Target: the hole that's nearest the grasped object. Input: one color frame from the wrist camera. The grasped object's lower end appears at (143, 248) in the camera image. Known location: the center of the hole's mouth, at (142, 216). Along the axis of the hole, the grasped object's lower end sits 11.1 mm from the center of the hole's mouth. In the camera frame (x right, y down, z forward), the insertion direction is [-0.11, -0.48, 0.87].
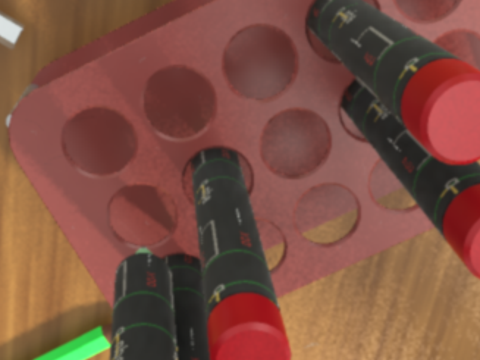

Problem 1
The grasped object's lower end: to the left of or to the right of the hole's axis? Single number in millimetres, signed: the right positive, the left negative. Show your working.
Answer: Leading end at (143, 248), hole at (142, 216)
Gap along the axis ≈ 11.1 mm
Pushed straight in, it lands at (144, 233)
Its miss has a component of 2.6 px to the right
Scale that way ≈ 3.32 px/mm
Offset = 2.6 / 3.32 = 0.8 mm
Answer: 0.8
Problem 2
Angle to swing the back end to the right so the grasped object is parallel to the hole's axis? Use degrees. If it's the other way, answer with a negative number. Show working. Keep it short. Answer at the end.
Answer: Leading end at (143, 248)
50 mm back along its center line: (143, 338)
If it were straight, that would be at (139, 336)
The difference has a component of 4.7 px to the right
At about 4.25 px/mm, that's 4.7 / 4.25 = 1.1 mm
Its back end leans asin(1.1 / 50) = 1° that way, so its leading end points to the left
Answer: -1
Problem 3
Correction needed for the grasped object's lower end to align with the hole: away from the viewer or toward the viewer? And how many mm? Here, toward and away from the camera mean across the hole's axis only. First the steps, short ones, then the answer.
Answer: Leading end at (143, 248), hole at (142, 216)
Gap along the axis ≈ 11.1 mm
Pushed straight in, it lands at (144, 233)
Its miss has a component of 16.5 px away from the viewer
Scale that way ≈ 3.04 px/mm
Offset = 16.5 / 3.04 = 5.4 mm
Answer: Toward, 5.4 mm
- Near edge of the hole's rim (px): (144, 185)
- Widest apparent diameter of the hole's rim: 67 px
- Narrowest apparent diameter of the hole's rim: 61 px
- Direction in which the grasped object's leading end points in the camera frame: [-0.13, -0.50, 0.86]
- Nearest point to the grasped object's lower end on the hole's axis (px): (141, 231)
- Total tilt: 2°
